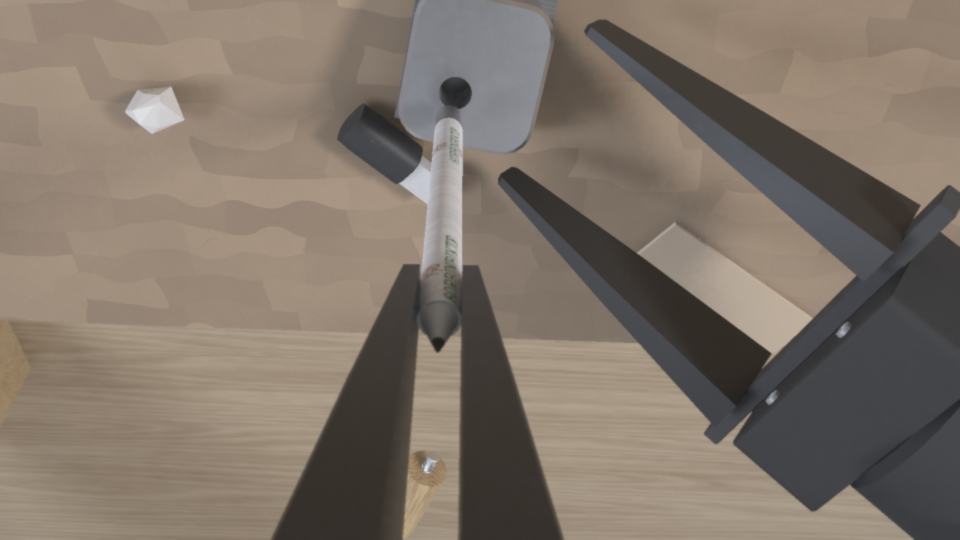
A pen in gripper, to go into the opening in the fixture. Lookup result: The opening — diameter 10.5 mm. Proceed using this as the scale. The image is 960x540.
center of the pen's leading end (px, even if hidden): (449, 117)

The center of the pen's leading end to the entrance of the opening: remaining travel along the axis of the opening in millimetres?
Can't tell exactly when looking along the axis: probably 5 to 38 mm. A look from the side would help.
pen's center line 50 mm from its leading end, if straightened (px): (445, 165)
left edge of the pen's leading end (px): (439, 117)

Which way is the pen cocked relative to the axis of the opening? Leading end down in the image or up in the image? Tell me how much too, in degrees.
up, 2°

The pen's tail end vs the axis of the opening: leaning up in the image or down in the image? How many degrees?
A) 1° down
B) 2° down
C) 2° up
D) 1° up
B
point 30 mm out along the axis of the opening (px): (454, 117)
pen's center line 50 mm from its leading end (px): (446, 170)

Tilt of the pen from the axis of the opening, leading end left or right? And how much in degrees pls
0°
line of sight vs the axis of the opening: 13°
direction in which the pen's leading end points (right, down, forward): [-0.01, -0.42, 0.91]

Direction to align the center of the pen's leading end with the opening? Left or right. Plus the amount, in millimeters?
right, 2 mm
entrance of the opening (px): (455, 93)
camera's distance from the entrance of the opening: 31.5 cm

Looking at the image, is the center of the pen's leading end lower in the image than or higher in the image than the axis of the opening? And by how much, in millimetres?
lower, 5 mm

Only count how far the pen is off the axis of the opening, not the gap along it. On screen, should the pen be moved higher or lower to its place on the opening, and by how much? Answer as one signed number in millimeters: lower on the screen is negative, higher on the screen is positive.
+5 mm
